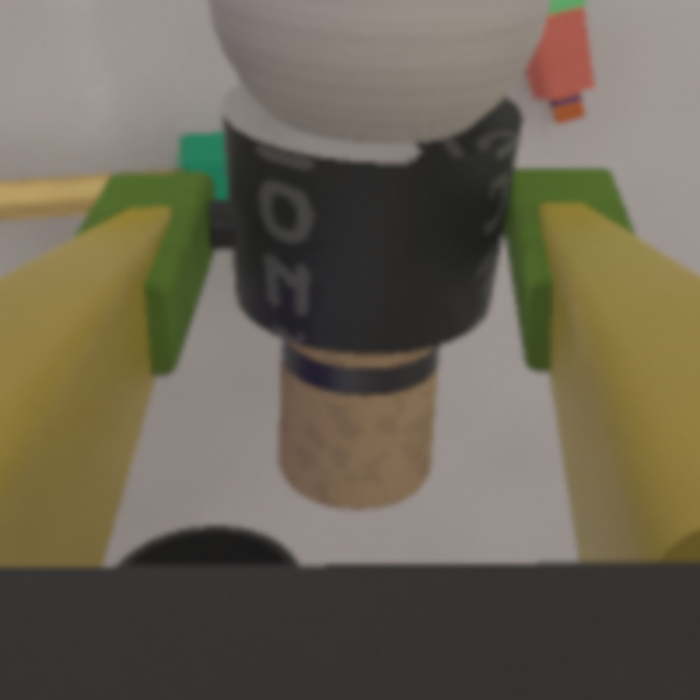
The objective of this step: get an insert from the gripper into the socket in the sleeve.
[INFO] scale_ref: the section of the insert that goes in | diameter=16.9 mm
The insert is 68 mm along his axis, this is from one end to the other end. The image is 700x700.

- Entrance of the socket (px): (204, 585)
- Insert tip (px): (354, 466)
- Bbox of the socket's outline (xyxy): [115, 531, 291, 646]
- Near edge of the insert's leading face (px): (359, 510)
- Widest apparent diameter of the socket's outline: 178 px
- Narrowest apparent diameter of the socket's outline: 112 px
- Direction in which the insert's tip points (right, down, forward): [-0.05, 0.95, 0.32]
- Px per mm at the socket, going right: 9.2
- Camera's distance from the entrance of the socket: 15.8 cm
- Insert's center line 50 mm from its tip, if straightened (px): (351, 27)
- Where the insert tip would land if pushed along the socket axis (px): (355, 557)

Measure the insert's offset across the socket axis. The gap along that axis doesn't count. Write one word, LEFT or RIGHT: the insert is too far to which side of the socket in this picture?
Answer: RIGHT

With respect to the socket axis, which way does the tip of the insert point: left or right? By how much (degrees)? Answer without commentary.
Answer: Left, 3°

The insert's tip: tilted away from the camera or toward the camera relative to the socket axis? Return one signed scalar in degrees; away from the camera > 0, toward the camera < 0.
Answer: 1

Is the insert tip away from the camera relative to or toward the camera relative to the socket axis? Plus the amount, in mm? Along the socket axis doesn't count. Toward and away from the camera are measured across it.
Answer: Away, 3 mm
